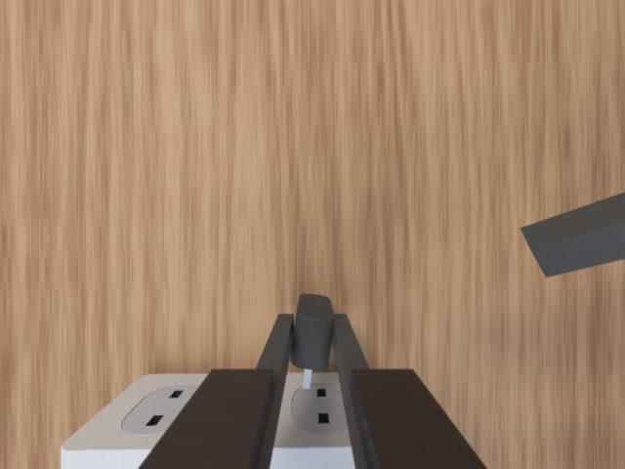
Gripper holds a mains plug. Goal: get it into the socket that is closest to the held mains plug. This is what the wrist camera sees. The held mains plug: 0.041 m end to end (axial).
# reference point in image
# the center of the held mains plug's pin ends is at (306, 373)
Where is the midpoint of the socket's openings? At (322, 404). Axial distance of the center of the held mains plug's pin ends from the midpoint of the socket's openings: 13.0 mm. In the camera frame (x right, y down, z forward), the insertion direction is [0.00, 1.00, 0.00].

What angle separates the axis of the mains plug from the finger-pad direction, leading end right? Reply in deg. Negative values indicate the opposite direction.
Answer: -7
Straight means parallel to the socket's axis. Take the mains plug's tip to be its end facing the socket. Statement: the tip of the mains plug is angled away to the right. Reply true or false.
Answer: false
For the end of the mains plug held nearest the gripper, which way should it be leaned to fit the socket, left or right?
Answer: left
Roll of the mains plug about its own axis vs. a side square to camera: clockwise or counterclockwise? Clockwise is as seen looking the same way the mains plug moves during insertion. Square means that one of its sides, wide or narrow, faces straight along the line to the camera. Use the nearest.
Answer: Counterclockwise
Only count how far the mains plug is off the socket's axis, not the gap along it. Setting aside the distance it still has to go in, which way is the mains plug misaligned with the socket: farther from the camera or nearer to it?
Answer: Farther
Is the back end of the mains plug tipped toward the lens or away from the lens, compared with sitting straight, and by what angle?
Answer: Toward the lens, 3°
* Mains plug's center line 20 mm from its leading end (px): (310, 340)
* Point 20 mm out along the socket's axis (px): (322, 368)
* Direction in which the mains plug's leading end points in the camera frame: [-0.12, 0.99, 0.05]
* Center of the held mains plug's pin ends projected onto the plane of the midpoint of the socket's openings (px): (306, 396)
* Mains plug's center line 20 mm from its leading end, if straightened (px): (306, 339)
